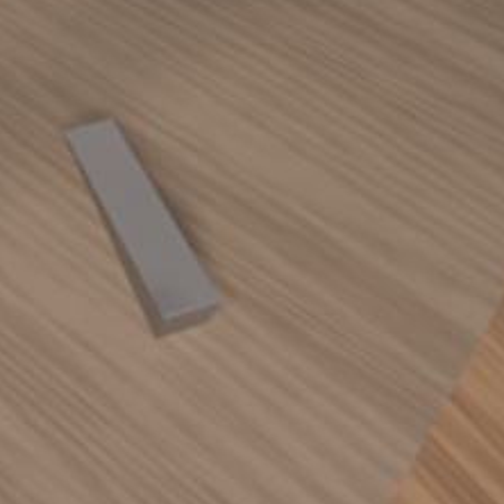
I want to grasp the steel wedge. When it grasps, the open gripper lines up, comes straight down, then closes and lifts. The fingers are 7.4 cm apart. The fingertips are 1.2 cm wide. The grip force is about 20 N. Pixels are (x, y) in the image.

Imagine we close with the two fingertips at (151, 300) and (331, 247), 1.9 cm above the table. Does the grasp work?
No.
